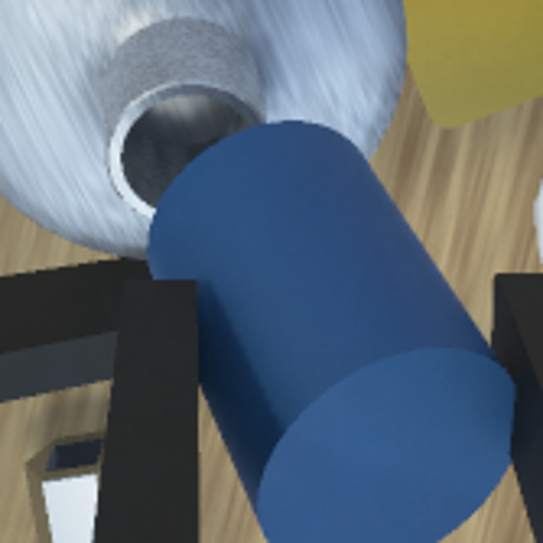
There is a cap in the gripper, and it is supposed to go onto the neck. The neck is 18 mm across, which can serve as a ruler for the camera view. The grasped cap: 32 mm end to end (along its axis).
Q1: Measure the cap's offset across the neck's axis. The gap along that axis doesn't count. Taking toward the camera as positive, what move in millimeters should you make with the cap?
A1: 1.2 mm

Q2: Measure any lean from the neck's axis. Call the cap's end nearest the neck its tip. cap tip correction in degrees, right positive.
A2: 14

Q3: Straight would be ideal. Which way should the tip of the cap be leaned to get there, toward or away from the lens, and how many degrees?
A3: Away from the lens, 9°

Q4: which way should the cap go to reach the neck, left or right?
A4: left

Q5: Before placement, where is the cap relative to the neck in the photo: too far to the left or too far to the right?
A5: It's too far to the right.
